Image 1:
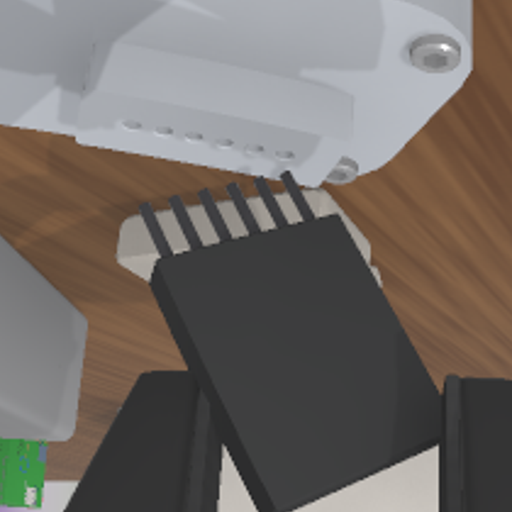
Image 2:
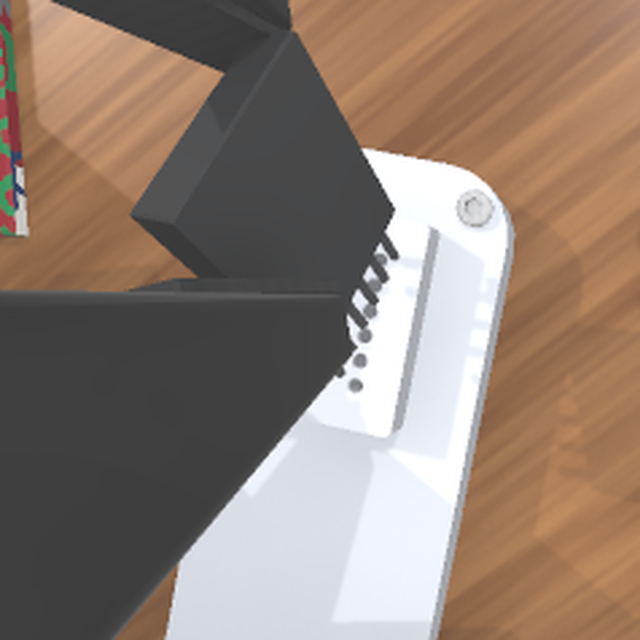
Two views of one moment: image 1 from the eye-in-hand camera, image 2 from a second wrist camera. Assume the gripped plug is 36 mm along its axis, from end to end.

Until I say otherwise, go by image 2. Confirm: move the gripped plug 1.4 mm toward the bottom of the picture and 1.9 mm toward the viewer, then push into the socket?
No. That move goes the wrong way. Swing the gripped plug's rear end 30° toward the bottom of the picture and 4° toward the viewer, pivoting on its tip. Twist it 3° anticlockwise, as seen from its rear end. Move the gripped plug 1.4 mm toward the bottom of the picture and 1.9 mm away from the viewer. Then push it straight in.
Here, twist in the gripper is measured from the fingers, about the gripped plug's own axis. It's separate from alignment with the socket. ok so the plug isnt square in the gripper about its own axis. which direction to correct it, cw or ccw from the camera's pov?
ccw
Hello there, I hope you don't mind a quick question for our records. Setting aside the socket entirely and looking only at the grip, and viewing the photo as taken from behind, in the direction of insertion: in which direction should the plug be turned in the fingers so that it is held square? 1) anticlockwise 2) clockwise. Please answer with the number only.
1
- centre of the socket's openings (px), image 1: (208, 140)
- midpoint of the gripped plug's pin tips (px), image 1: (217, 188)
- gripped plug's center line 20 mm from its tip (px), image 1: (295, 341)
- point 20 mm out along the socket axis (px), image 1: (186, 310)
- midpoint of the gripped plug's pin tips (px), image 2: (368, 312)
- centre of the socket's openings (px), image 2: (367, 323)
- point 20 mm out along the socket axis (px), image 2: (309, 329)
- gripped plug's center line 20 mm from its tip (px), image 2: (298, 221)
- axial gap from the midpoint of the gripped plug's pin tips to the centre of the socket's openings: 5.0 mm
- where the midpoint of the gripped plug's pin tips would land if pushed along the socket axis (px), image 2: (380, 312)
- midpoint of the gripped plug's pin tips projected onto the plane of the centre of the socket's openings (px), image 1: (222, 149)
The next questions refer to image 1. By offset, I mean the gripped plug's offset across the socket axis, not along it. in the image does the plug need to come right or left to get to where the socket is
left
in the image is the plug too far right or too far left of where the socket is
too far right
